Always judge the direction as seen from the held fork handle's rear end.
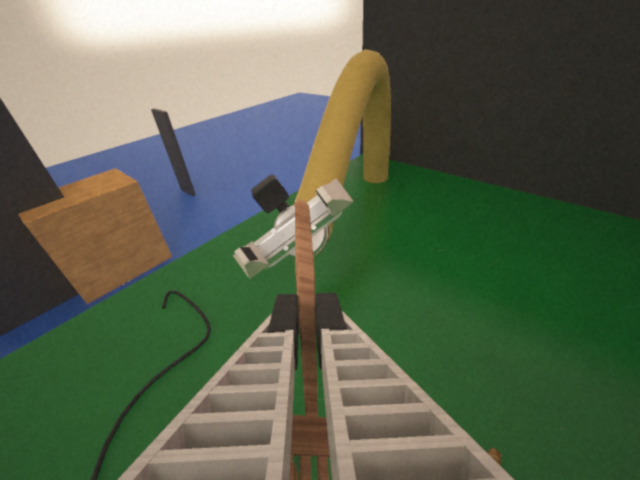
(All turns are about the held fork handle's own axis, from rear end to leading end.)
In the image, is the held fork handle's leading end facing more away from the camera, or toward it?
Away
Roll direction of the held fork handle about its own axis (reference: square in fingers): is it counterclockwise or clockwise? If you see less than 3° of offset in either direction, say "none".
Clockwise
